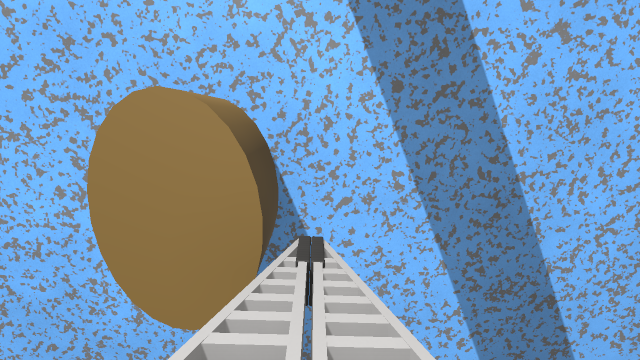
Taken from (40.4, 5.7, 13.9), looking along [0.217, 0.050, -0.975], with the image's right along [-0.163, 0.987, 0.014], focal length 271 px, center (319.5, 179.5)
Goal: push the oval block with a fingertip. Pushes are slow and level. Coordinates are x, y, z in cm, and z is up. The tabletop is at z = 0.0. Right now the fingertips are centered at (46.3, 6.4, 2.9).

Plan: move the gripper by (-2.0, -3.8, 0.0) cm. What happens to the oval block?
It slides, and turns counterclockwise by about 15° (seen from above).

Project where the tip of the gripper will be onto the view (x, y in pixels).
(228, 199)

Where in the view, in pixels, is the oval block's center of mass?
(201, 202)
